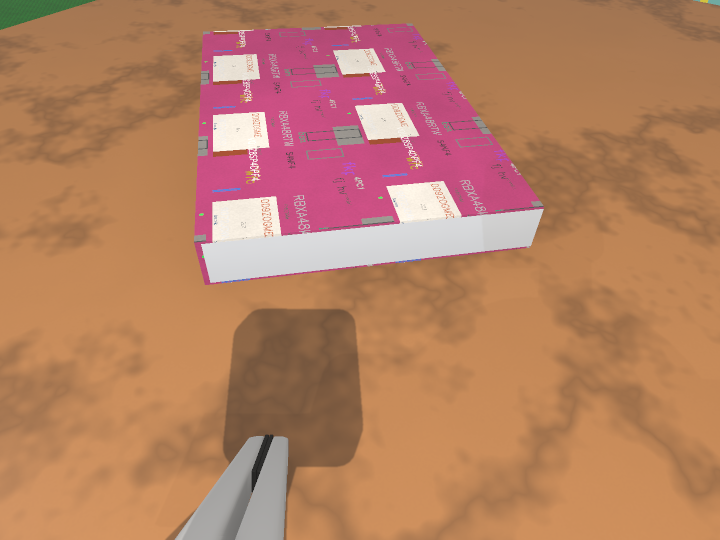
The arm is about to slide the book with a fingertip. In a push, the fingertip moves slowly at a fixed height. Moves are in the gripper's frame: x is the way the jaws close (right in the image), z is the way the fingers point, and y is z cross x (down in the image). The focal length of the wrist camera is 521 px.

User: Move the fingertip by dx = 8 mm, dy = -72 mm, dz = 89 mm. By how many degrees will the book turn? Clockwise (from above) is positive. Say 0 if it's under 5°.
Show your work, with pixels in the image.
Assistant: The push goes from [269, 443] to [321, 186].
In the image, it goes mostly up.
The center of mass is at [335, 119].
The push's line passes through the center of mass.
Pushing up, through the center of mass, slides it with almost no turn.
Answer: 0
